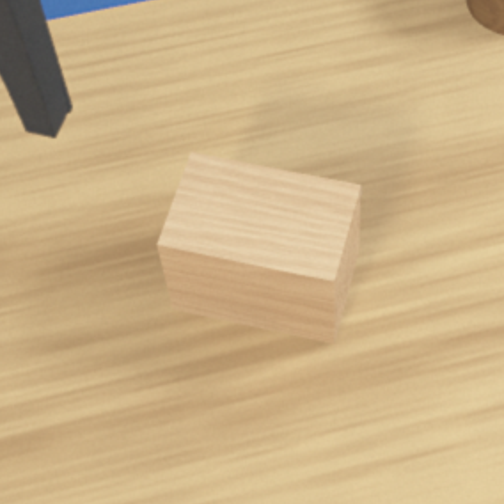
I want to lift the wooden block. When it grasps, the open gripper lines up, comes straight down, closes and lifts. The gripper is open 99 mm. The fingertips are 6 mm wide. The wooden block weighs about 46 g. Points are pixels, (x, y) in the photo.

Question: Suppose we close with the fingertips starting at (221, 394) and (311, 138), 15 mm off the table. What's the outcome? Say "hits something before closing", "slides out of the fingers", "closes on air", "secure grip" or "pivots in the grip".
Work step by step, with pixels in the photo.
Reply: Way in: clear.
The fingers overlap it by 24 mm from their tips.
Width at the pads: 34 mm
Once gripped, the pads press on it head-on.
Weight: about 46 g
Center of mass: (263, 249), 2 mm horizontally from the middle of where it's gripped
The pads can hold that.
Answer: secure grip
